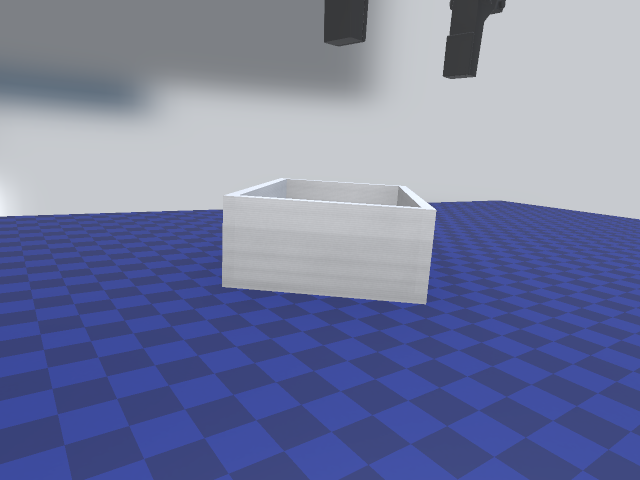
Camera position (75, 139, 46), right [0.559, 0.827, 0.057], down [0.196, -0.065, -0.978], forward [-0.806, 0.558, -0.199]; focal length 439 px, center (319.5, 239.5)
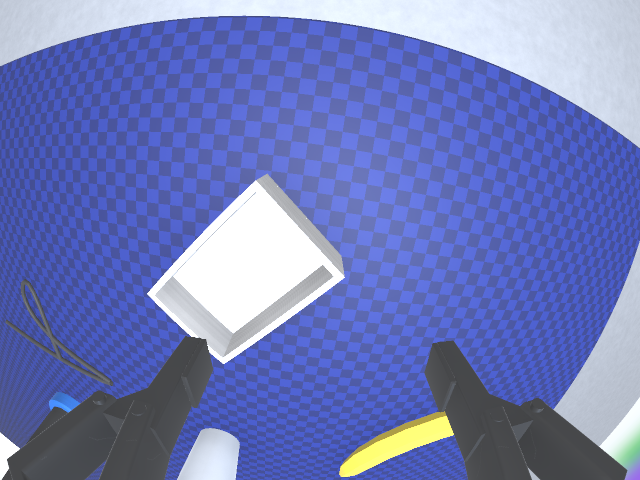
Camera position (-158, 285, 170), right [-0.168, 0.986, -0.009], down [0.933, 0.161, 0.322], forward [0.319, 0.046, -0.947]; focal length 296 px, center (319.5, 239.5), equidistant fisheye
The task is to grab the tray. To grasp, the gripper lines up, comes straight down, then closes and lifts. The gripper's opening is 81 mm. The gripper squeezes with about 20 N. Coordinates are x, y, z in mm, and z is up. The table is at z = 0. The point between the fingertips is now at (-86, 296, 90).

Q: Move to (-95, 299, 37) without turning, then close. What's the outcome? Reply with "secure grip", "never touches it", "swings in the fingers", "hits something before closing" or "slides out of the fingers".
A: never touches it

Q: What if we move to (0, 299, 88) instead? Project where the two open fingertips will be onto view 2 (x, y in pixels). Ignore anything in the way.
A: (226, 459) and (372, 465)

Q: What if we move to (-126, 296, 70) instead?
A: (227, 235) and (444, 239)
